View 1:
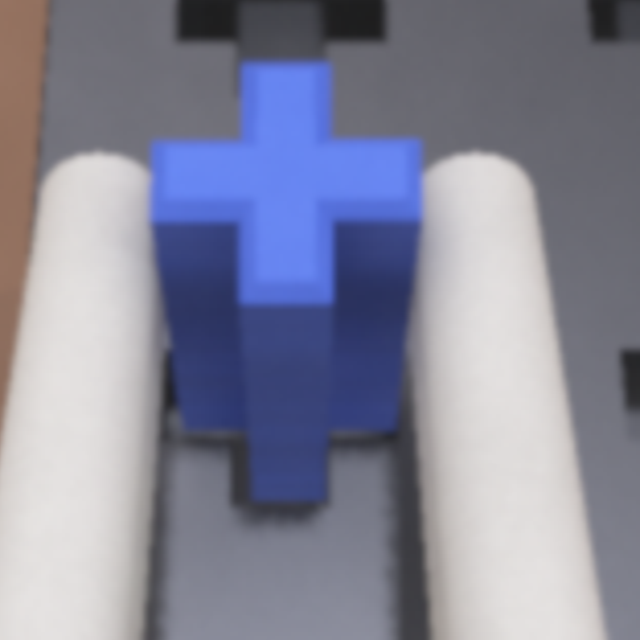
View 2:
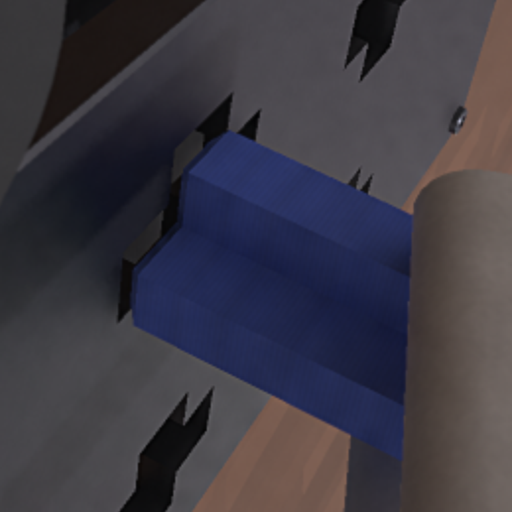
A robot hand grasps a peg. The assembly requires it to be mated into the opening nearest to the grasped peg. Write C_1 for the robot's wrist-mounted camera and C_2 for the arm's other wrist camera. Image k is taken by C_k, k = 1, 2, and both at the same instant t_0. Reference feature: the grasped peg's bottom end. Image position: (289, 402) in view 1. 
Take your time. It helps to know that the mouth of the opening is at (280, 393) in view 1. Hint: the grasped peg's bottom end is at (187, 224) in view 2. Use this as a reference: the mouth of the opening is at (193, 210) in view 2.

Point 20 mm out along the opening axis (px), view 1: (279, 301)
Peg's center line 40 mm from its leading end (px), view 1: (286, 195)
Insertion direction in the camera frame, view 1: [0.00, 0.47, 0.88]
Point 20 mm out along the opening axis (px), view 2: (399, 310)
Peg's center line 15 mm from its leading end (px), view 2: (342, 298)
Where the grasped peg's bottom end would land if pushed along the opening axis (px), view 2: (185, 223)
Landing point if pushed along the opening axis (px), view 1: (289, 403)
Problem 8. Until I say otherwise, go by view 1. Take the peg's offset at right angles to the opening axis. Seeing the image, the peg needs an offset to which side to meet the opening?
The left
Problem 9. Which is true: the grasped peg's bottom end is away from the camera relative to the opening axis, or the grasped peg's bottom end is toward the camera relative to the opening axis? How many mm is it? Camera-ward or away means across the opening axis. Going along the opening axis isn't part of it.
Toward, 1.0 mm
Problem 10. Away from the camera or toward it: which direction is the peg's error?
Toward the camera.
